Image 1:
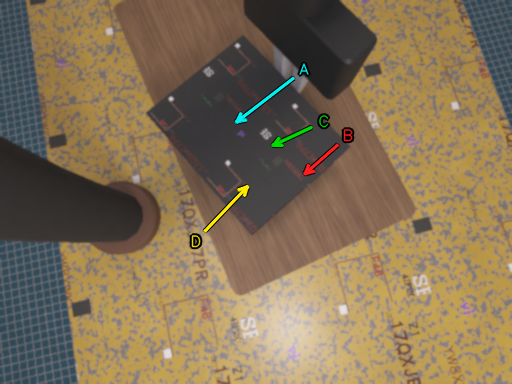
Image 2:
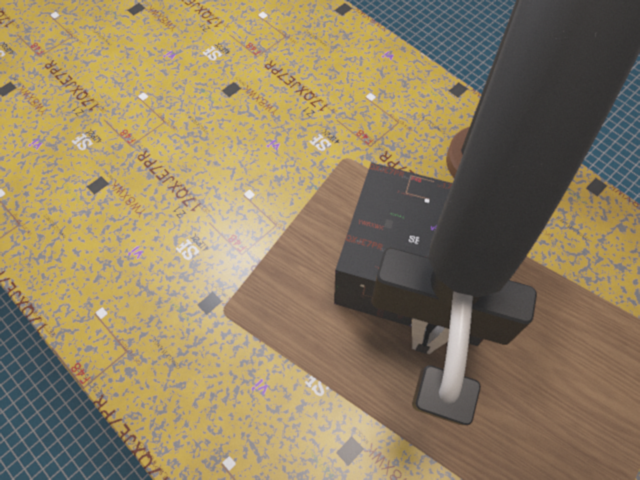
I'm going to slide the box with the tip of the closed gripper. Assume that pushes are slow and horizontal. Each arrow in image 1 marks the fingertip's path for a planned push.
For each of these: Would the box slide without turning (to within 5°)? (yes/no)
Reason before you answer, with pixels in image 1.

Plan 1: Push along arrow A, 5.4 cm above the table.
Center of mass: (248, 144)
Path: (293, 78) to (236, 121)
Looking along the push, its line passes 2.8 cm right of the center of mass.
Pushing on the right turns it counterclockwise.
Answer: no
